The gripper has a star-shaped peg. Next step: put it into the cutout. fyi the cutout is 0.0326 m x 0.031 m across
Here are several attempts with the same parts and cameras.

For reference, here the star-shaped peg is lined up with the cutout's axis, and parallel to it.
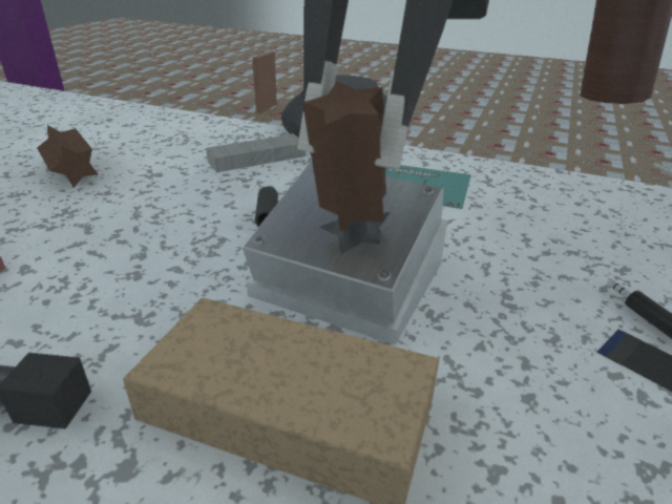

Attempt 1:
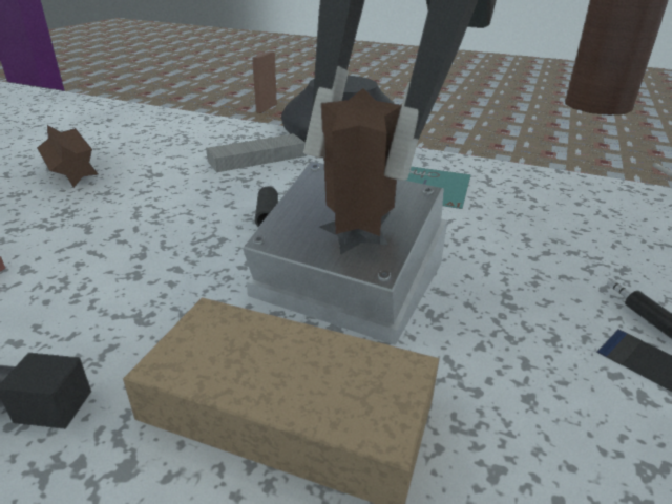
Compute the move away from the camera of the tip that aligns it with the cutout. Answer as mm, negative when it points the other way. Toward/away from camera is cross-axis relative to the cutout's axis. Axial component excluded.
1.8
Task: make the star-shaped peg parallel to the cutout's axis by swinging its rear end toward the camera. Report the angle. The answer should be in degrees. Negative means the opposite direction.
-1.9
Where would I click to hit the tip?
(359, 214)
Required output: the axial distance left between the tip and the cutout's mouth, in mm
9.1

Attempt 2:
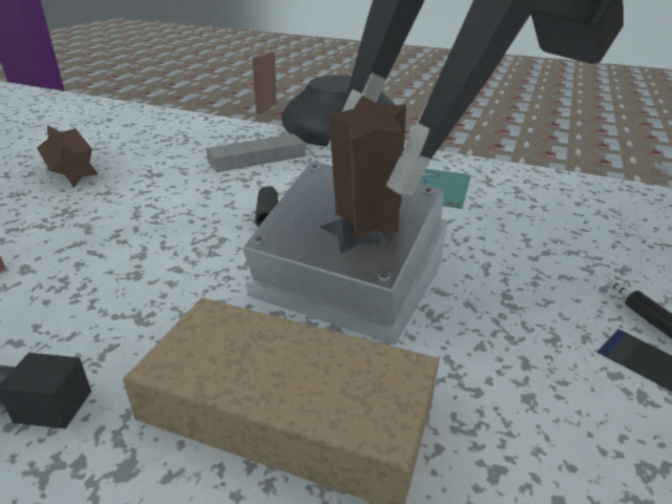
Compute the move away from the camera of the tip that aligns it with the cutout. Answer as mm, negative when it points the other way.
-1.9
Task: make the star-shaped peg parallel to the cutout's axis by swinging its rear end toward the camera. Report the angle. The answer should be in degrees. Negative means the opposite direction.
-0.6
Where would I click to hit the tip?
(370, 216)
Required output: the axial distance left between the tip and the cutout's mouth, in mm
3.7

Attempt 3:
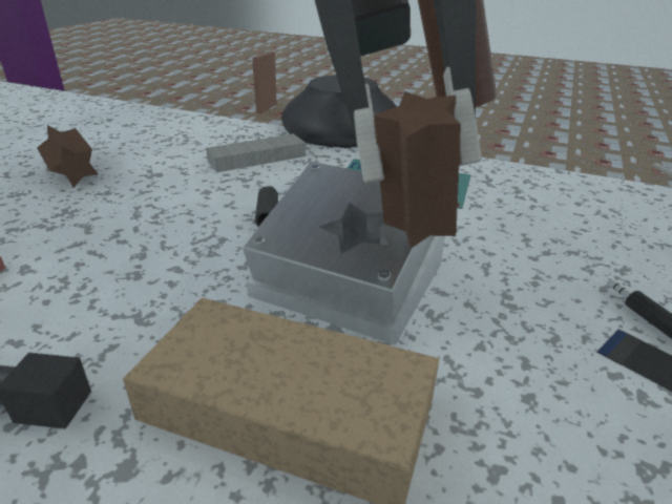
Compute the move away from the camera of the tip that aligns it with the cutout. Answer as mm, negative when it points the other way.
10.6
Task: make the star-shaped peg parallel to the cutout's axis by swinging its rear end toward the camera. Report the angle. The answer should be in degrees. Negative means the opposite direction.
1.0
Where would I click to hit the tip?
(422, 222)
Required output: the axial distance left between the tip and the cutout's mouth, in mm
11.5

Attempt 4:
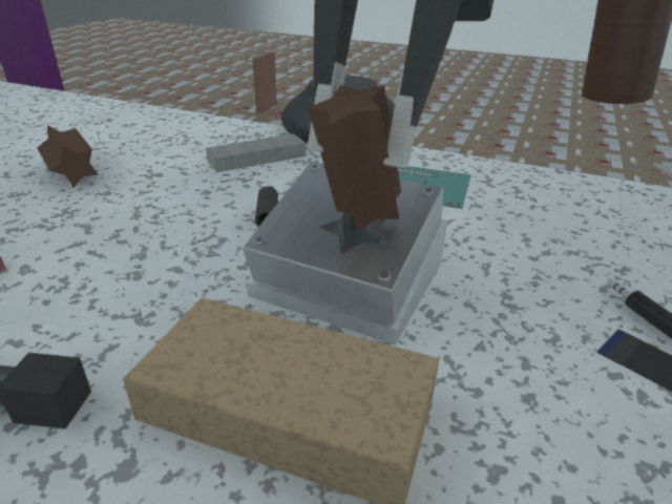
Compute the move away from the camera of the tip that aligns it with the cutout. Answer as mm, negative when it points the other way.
-1.9
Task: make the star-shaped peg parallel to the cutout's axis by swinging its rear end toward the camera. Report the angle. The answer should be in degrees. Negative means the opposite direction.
3.2
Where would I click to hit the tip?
(371, 207)
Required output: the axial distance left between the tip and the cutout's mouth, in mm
8.9

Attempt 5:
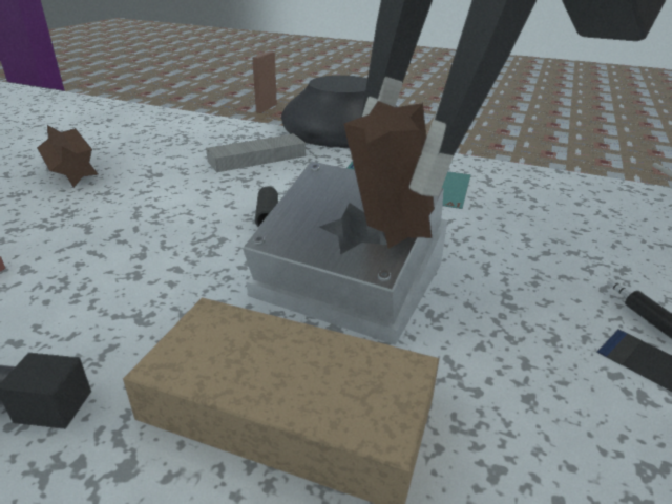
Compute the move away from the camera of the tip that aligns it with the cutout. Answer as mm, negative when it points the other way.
5.2
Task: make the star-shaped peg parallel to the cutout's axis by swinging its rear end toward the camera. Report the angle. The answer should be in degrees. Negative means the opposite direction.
2.9
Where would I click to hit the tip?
(403, 224)
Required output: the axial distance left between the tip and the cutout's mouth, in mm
5.2

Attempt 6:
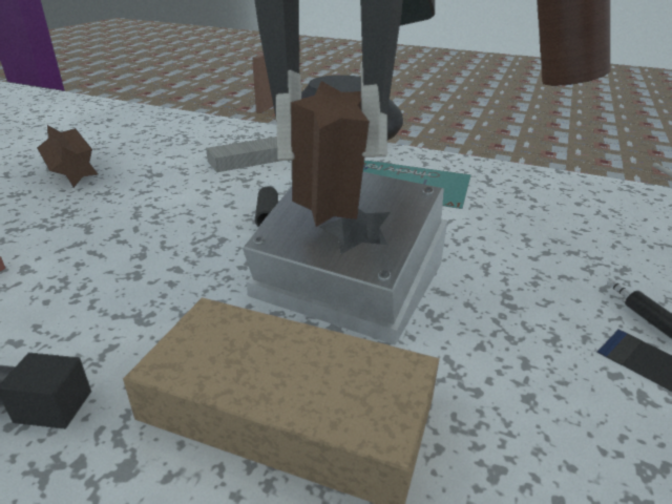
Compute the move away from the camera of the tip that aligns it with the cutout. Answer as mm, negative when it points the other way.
-6.7
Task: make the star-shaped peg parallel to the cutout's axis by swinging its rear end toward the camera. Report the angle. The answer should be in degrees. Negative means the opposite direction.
-4.7
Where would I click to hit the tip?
(327, 202)
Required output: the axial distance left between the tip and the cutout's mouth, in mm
10.0

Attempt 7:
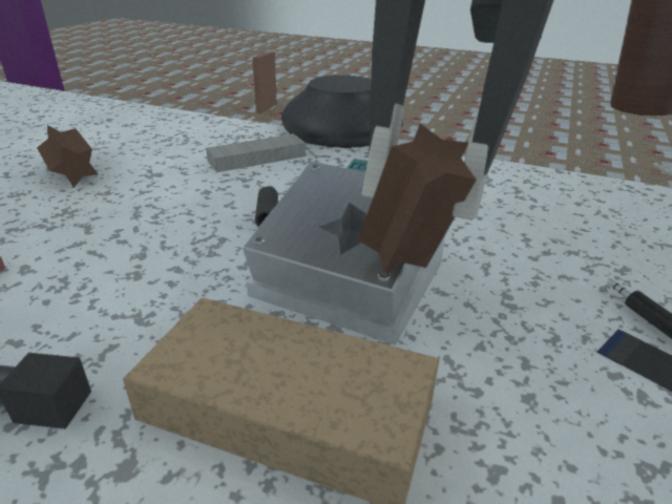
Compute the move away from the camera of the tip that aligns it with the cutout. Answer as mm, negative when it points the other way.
17.1
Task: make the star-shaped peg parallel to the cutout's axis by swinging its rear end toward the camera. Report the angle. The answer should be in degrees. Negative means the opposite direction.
-6.4
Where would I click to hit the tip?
(394, 245)
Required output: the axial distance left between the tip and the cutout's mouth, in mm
5.0
